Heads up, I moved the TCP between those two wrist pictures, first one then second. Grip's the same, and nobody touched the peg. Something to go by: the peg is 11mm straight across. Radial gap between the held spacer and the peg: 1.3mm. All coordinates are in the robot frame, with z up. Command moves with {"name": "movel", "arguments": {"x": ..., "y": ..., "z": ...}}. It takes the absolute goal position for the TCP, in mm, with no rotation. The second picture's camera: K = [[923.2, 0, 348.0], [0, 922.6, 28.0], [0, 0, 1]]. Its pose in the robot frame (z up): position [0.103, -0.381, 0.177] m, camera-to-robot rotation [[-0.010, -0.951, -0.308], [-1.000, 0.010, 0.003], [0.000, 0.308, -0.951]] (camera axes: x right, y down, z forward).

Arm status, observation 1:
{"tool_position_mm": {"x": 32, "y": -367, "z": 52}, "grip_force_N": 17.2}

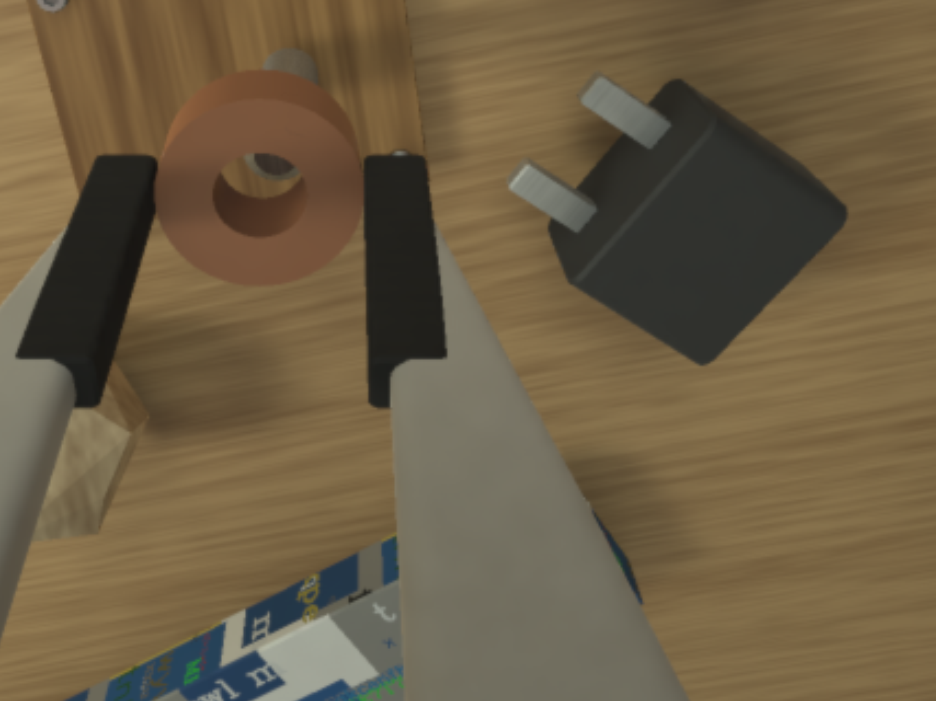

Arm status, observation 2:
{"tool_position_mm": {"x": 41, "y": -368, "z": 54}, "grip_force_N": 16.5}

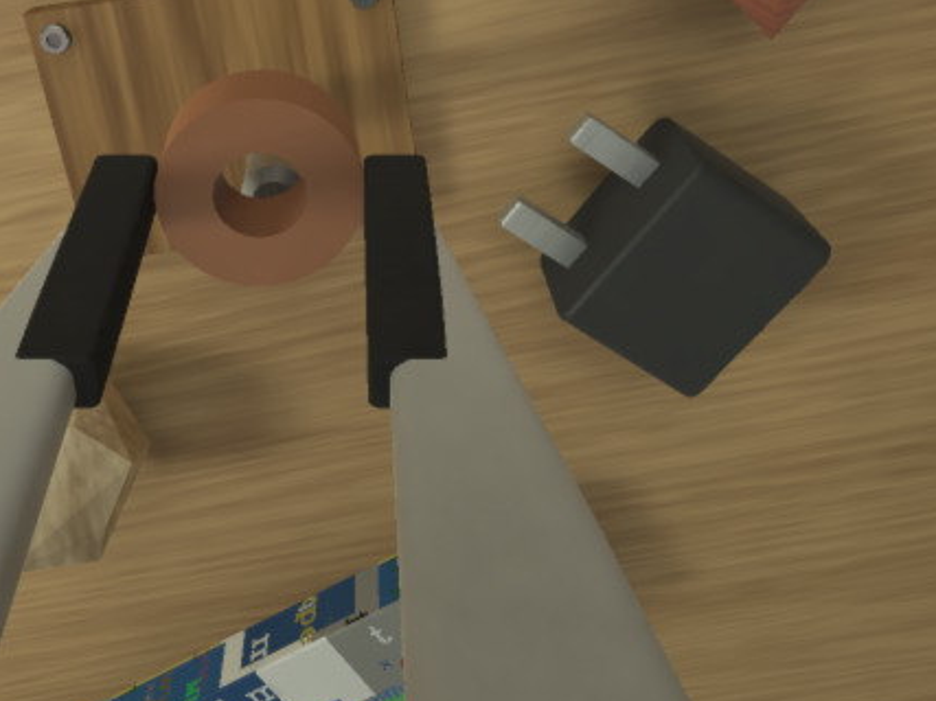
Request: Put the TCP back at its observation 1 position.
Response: {"name": "movel", "arguments": {"x": 32, "y": -367, "z": 52}}

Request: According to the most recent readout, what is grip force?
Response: 16.5 N

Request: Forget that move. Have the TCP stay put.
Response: {"name": "movel", "arguments": {"x": 41, "y": -368, "z": 54}}
